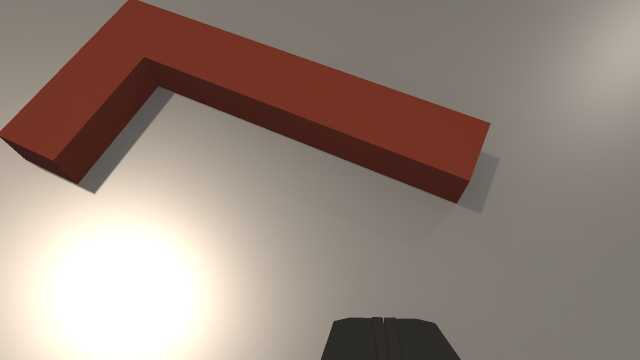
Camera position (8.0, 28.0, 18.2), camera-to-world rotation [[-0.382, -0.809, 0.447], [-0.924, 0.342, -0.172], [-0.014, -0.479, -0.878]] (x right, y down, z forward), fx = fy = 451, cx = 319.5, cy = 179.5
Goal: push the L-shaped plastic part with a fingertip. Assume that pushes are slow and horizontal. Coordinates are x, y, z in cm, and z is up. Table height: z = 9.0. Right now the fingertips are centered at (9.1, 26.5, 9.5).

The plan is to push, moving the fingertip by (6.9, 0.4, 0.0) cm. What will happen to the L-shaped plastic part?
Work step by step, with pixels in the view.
The push goes from (382, 328) to (248, 73).
In the view, it goes mostly up.
The center of mass is at (231, 96).
The push's line passes right of the center of mass.
Pushing up, right of the center of mass, turns it counterclockwise.
Answer: It slides, and turns counterclockwise by about 20° (seen from above).
